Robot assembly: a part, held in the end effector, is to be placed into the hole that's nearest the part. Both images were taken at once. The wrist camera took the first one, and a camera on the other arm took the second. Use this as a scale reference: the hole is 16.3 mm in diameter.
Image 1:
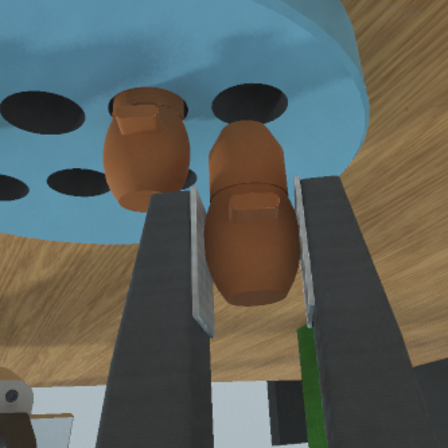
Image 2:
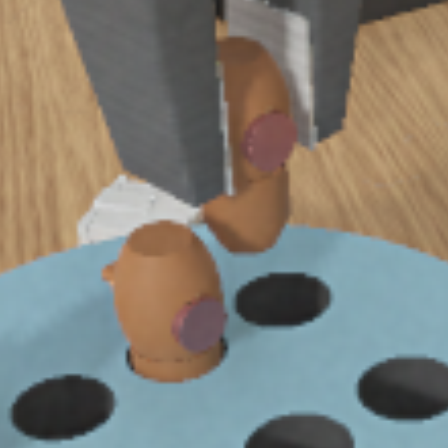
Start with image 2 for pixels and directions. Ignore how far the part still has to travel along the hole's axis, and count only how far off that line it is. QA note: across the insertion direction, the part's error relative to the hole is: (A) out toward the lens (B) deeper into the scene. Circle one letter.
B
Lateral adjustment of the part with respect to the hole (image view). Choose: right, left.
Right
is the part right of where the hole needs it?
no
